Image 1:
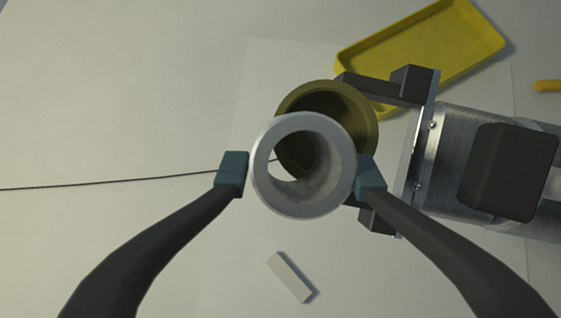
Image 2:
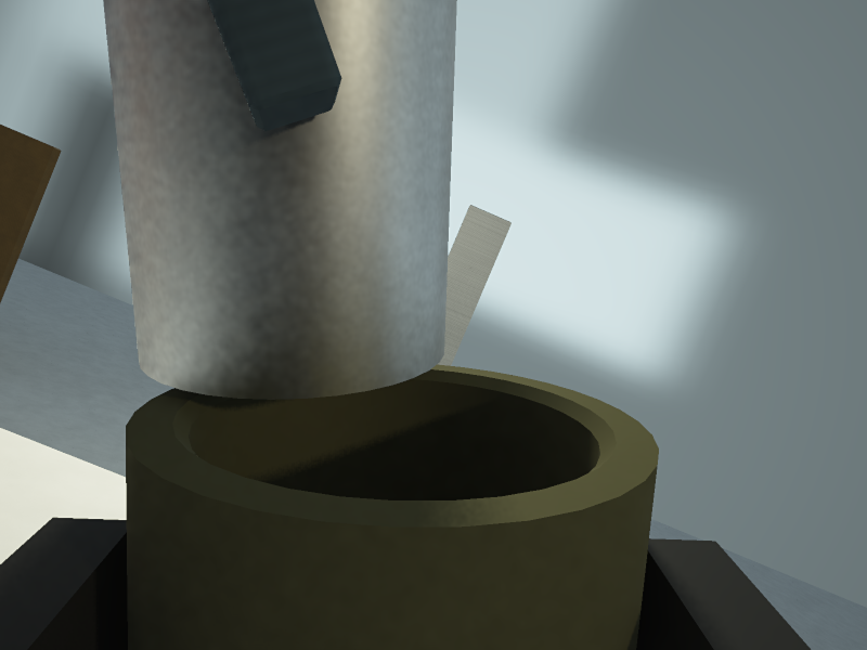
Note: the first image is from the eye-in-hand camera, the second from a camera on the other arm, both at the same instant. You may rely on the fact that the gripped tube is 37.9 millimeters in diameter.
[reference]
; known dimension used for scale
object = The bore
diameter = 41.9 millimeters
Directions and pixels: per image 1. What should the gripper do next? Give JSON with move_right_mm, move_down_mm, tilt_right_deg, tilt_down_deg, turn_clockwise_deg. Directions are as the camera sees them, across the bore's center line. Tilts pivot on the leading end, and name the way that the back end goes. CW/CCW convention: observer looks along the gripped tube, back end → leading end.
{"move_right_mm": 17.6, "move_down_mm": -10.0, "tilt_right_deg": -6, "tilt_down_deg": -3, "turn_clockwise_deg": 0}
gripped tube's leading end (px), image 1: (288, 154)
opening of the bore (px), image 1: (325, 133)
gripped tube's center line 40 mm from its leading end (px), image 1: (302, 165)
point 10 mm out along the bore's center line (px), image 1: (327, 133)
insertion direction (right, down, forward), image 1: [0.01, -0.05, 1.00]
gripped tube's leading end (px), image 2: (300, 345)
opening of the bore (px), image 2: (399, 410)
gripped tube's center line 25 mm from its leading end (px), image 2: (294, 146)
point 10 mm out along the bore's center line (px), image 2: (404, 318)
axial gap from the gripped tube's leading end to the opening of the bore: 3.7 mm
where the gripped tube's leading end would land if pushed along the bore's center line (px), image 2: (299, 373)
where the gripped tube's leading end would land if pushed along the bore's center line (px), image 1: (288, 154)
